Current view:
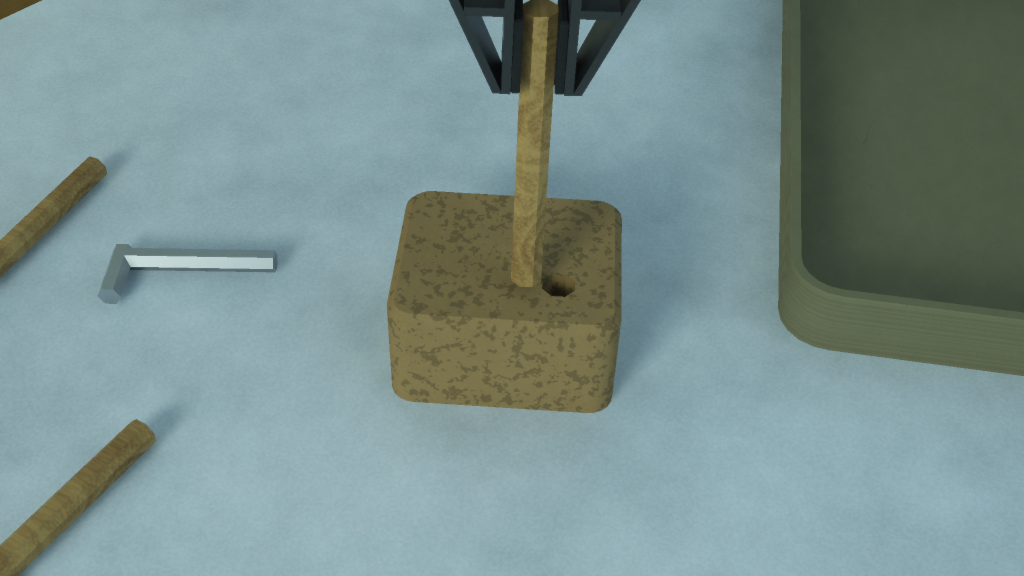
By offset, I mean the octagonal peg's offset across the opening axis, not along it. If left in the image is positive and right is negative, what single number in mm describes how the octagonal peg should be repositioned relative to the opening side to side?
-7.5 mm
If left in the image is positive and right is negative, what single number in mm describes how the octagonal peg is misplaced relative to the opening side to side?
+7.5 mm
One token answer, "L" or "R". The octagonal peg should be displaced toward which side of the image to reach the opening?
R
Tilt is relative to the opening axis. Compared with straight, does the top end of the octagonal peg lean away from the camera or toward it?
away
